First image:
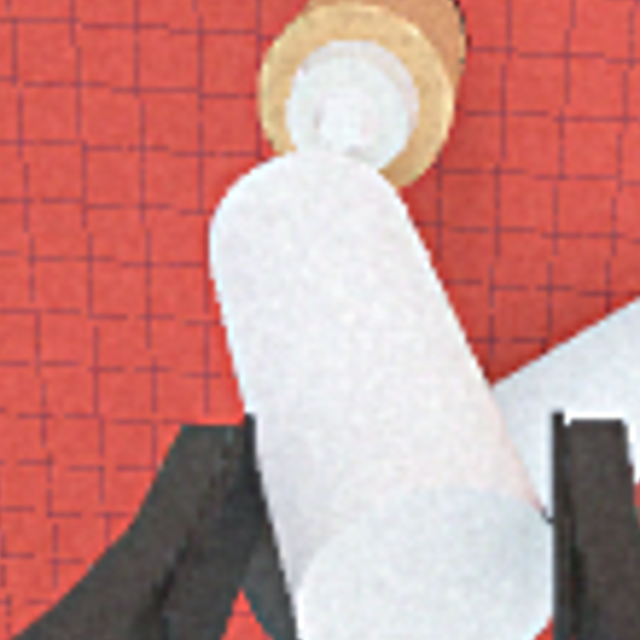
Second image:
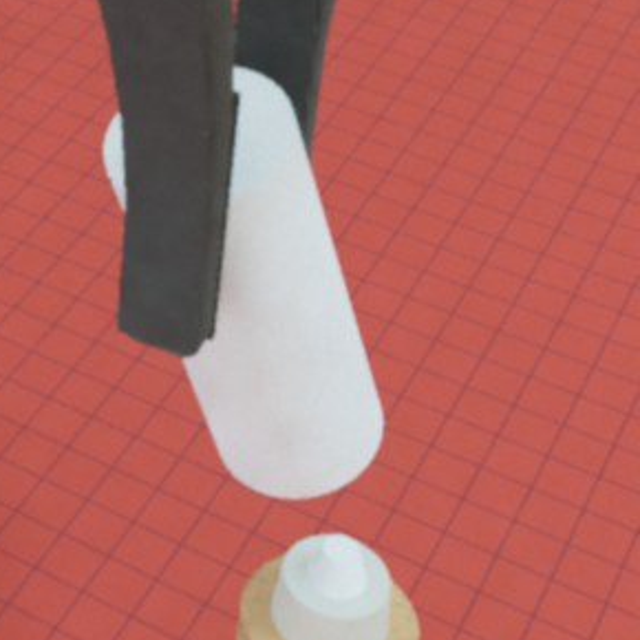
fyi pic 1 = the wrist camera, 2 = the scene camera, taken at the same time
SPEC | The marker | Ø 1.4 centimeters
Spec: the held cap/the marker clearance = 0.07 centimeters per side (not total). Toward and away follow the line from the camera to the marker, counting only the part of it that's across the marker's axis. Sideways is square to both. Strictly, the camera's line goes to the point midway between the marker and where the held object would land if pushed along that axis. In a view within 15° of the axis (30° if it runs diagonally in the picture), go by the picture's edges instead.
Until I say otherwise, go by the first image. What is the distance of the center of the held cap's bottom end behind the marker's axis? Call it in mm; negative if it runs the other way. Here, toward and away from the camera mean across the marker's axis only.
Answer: +7
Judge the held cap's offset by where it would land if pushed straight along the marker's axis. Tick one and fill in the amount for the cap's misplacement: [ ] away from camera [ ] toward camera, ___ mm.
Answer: Away from camera, 7 mm
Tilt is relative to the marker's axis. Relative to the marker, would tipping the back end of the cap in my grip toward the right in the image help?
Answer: No
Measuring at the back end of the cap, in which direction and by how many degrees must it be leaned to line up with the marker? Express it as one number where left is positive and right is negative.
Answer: +20°
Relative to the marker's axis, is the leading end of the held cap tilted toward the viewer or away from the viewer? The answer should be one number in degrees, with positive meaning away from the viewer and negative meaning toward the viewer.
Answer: -3
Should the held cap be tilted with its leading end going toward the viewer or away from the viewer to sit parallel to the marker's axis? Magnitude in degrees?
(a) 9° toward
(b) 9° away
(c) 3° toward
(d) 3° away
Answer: d
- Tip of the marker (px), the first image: (341, 129)
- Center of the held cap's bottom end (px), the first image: (310, 243)
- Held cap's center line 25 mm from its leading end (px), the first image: (360, 386)
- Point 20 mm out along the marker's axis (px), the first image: (316, 181)
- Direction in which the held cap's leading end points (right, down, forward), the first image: [-0.28, -0.59, 0.76]
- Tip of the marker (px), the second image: (340, 548)
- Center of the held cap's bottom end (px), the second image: (298, 427)
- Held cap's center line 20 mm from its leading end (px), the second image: (263, 325)
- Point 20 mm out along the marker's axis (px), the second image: (361, 428)
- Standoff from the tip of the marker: 15 mm
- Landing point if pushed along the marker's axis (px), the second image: (286, 515)
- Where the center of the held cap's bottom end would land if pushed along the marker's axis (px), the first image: (328, 200)
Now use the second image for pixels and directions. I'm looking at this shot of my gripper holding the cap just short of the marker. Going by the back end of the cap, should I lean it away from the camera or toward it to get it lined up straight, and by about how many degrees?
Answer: Away from the camera, 14°
